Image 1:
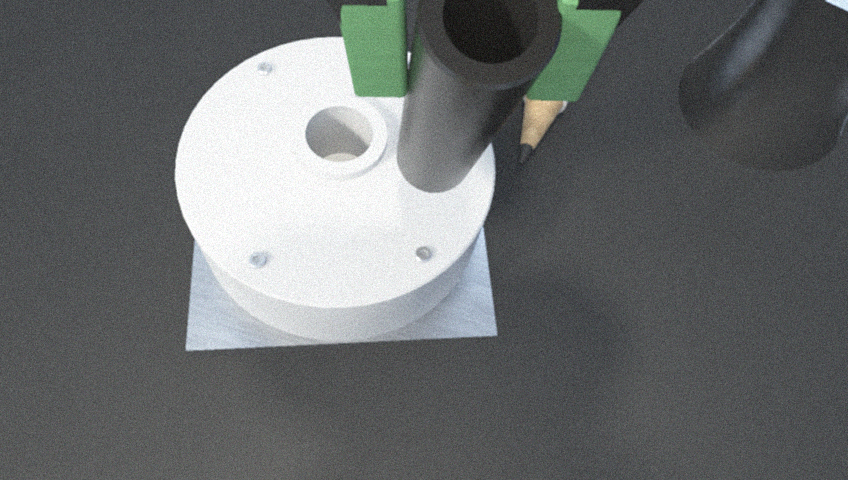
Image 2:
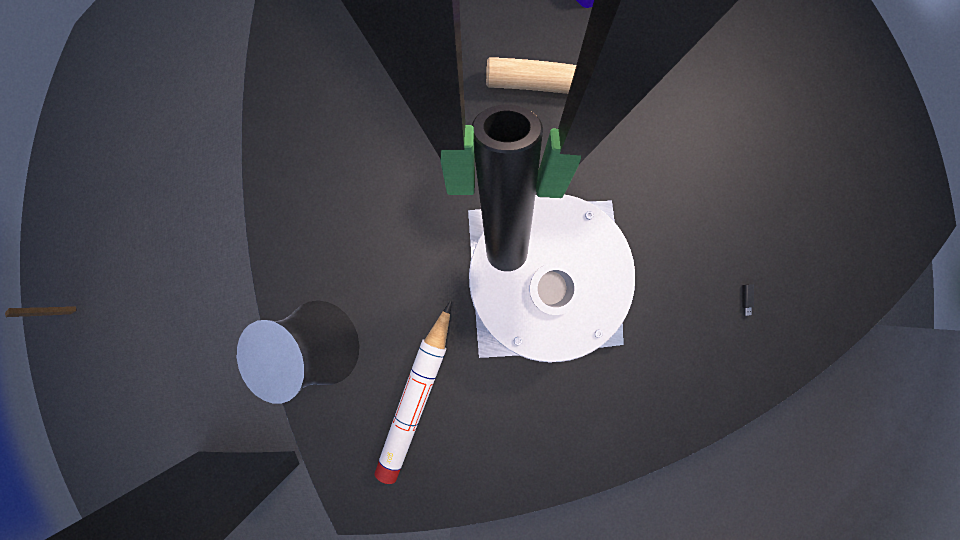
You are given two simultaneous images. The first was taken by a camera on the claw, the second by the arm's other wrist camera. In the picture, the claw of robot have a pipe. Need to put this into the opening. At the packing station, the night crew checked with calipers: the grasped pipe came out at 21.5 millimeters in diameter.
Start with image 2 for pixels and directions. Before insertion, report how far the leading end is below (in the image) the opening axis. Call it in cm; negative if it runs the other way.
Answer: -1.93

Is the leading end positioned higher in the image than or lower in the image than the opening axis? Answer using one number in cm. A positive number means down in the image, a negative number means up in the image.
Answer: -1.93

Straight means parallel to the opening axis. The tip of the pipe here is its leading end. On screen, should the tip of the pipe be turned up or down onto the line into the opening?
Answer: up

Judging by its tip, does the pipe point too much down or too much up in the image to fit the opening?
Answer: down

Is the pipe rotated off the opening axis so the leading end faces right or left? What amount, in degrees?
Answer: 0 deg

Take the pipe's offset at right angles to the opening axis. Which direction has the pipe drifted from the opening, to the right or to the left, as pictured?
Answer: It has drifted to the left.
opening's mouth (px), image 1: [339, 133]
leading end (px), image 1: [434, 155]
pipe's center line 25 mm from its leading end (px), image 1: [443, 132]
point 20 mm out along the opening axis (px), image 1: [337, 93]
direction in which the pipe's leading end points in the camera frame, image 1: [-0.07, 0.10, 0.99]
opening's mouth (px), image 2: [556, 288]
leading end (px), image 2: [507, 252]
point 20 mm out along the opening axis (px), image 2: [561, 289]
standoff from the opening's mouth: 1.90 cm
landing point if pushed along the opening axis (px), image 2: [507, 255]
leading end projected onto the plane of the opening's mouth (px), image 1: [428, 189]
